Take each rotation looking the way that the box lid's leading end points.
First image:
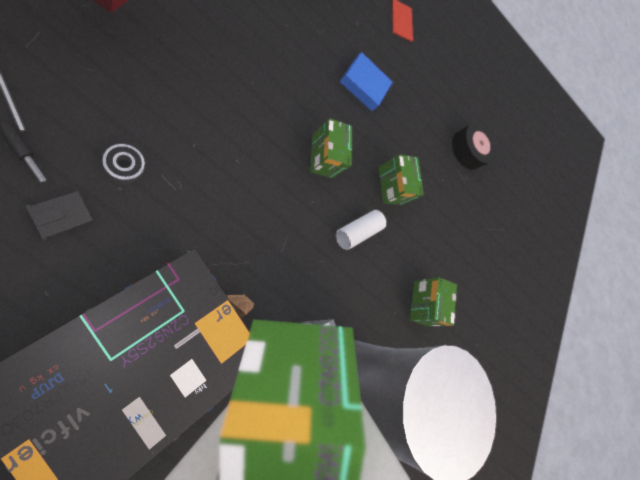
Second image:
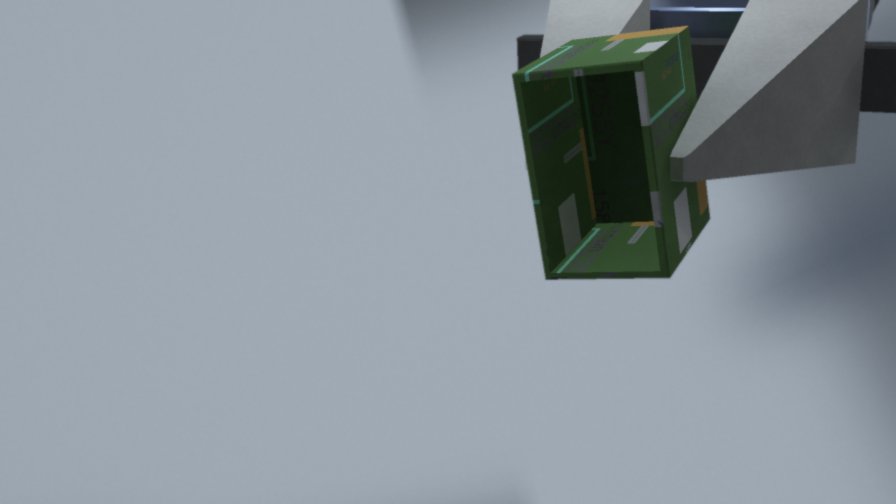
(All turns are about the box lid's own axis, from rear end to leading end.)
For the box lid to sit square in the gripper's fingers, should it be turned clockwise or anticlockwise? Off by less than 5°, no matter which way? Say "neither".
Anticlockwise
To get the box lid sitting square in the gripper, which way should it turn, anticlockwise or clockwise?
Anticlockwise
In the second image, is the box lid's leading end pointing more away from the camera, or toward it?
Toward
